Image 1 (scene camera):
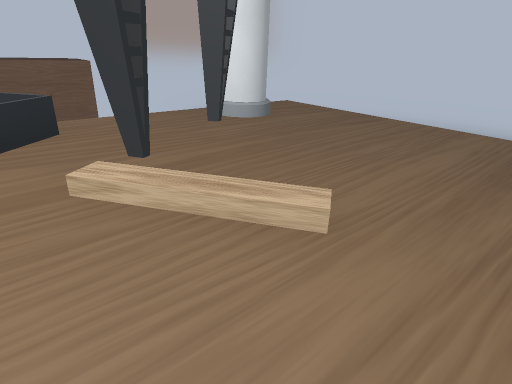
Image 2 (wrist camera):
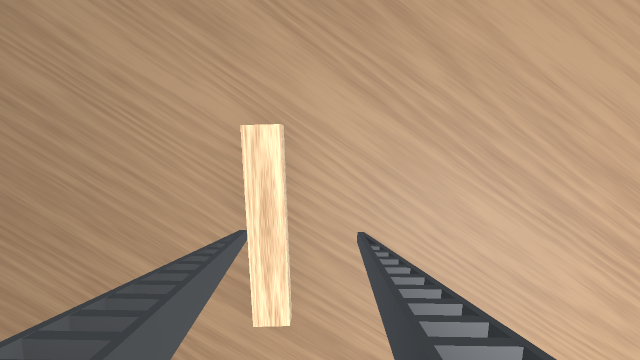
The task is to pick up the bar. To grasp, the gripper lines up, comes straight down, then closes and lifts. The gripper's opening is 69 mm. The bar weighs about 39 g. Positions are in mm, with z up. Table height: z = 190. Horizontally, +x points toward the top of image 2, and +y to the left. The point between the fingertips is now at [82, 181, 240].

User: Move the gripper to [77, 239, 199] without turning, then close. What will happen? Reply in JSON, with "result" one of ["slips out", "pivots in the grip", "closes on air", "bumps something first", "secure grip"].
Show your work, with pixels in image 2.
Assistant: Open fingertips: [186, 224] and [275, 225]
Their height above the table: 9 mm
Way in: a finger hits the bar at [280, 223].
Answer: {"result": "bumps something first"}
